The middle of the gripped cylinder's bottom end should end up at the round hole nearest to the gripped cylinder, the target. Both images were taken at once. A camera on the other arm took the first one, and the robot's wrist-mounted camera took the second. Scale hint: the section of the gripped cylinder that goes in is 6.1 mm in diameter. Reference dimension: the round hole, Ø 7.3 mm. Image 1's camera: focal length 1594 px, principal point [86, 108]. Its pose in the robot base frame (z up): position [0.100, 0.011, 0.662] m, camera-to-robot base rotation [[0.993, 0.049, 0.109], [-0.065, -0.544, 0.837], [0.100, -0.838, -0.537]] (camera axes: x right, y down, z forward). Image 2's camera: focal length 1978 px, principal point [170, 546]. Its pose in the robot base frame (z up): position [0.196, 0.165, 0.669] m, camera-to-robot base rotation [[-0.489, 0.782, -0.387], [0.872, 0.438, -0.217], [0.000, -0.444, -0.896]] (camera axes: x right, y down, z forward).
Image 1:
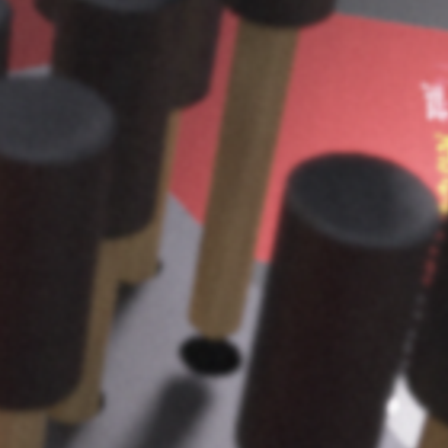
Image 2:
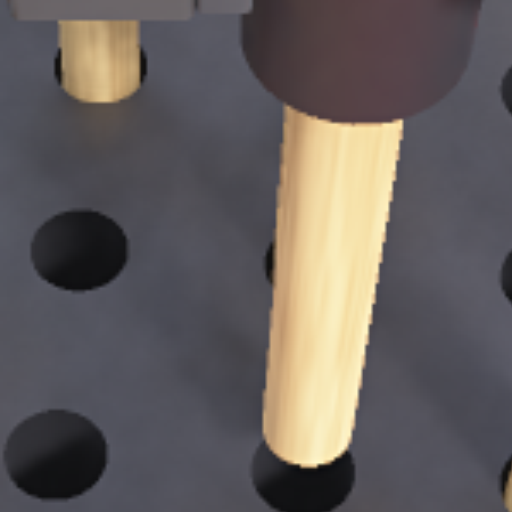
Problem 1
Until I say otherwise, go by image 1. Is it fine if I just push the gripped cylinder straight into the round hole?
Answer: Yes. It's lined up and straight, so slide it straight in.
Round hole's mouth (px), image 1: [210, 355]
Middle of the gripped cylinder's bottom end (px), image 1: [214, 319]
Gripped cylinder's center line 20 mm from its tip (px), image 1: [242, 166]
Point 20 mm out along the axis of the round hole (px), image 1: [238, 208]
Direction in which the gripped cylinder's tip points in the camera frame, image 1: [-0.10, 0.84, 0.54]
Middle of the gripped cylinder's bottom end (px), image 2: [307, 426]
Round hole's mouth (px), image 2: [303, 471]
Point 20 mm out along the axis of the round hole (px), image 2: [322, 314]
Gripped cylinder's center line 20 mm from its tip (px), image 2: [328, 256]
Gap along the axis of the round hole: 5 mm
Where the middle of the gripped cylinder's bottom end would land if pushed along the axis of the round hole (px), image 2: [302, 464]
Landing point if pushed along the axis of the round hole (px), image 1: [207, 357]
